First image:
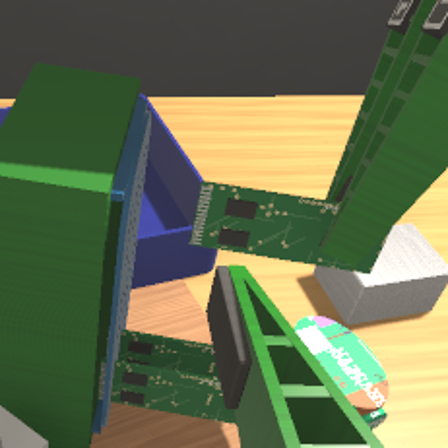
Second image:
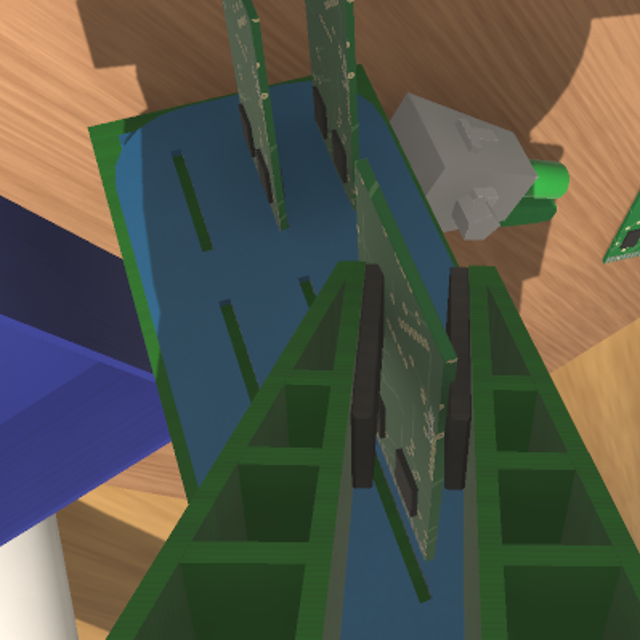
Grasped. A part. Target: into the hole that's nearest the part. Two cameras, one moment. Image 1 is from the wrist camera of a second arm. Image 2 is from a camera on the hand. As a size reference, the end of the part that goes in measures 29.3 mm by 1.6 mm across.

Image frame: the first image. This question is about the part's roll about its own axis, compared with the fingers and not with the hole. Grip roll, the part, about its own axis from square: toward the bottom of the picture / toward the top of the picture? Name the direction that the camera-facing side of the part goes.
Down
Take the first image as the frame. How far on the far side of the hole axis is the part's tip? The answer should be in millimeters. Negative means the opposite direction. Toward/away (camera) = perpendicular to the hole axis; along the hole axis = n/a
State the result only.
-0.1
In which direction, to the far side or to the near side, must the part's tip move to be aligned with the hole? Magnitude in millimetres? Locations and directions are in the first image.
Far side, 0.1 mm
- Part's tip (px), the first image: (195, 213)
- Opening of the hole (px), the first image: (136, 204)
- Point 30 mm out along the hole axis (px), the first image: (217, 217)
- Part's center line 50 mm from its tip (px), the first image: (334, 236)
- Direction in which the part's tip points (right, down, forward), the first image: [-0.98, -0.16, 0.06]
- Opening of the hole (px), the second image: (397, 524)
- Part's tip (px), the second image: (398, 479)
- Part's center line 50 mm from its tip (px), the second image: (401, 330)
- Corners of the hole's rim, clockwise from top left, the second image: (364, 455), (376, 451), (432, 598), (420, 603)
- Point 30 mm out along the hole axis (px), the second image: (398, 459)
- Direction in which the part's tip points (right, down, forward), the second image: [-0.10, 0.58, 0.81]
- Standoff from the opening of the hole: 21.8 mm
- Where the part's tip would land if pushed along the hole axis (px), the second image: (397, 524)
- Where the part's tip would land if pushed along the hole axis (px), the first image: (136, 204)
